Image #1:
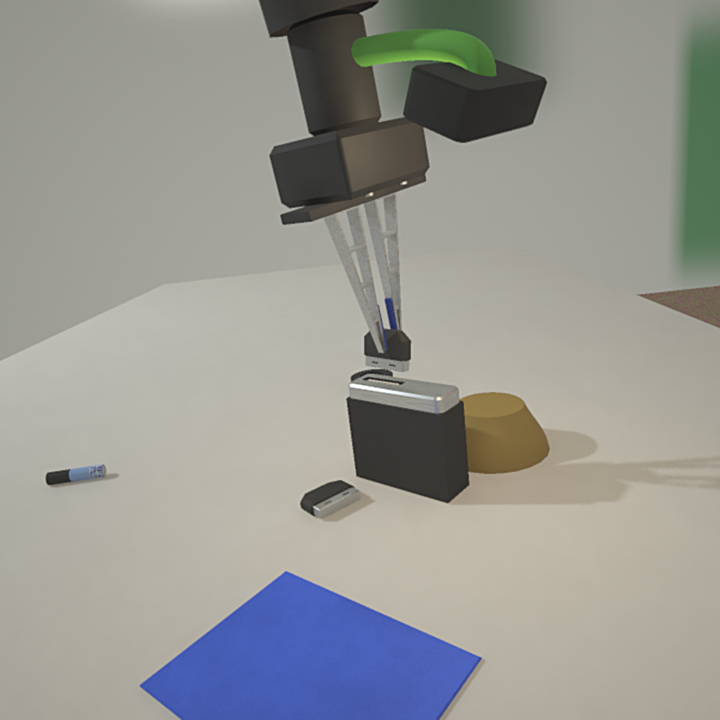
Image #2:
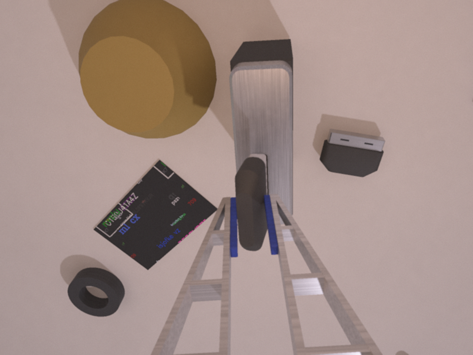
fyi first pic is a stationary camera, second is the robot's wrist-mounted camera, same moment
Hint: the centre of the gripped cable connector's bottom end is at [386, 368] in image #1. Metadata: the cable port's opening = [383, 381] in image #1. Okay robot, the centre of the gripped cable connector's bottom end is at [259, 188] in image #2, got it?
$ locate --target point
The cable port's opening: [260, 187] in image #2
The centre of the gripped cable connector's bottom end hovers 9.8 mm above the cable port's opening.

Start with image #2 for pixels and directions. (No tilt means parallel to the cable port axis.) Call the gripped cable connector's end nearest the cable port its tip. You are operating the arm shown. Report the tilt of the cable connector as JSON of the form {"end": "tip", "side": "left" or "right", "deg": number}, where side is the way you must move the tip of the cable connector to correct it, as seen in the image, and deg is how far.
{"end": "tip", "side": "left", "deg": 8}
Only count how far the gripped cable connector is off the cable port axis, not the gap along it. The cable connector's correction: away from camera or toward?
Away from the camera.
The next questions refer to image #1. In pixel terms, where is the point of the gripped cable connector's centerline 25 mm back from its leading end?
[387, 331]
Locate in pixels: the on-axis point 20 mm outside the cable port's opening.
[380, 352]
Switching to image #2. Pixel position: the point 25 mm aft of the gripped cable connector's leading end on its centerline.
[246, 219]
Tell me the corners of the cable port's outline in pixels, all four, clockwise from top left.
[251, 154], [267, 154], [269, 217], [254, 216]
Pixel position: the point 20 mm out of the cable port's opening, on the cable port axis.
[258, 210]
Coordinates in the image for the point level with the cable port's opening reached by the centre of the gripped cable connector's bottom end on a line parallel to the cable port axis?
[260, 178]
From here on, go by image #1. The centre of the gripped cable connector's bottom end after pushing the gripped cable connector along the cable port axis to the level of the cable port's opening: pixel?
[388, 381]
